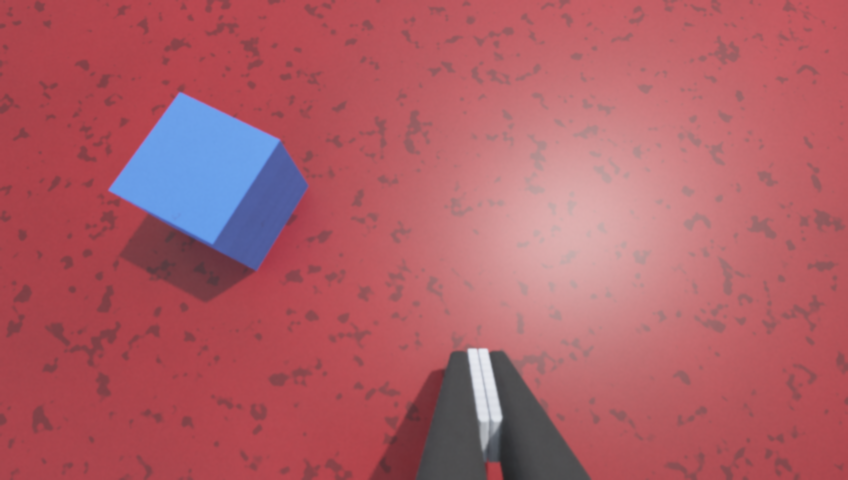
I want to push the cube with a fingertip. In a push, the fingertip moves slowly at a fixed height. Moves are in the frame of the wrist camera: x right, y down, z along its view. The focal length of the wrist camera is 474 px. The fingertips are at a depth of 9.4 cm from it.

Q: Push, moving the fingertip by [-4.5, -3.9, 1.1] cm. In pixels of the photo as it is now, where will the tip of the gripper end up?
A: [268, 178]

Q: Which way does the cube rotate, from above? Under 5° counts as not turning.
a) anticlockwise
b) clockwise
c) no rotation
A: a
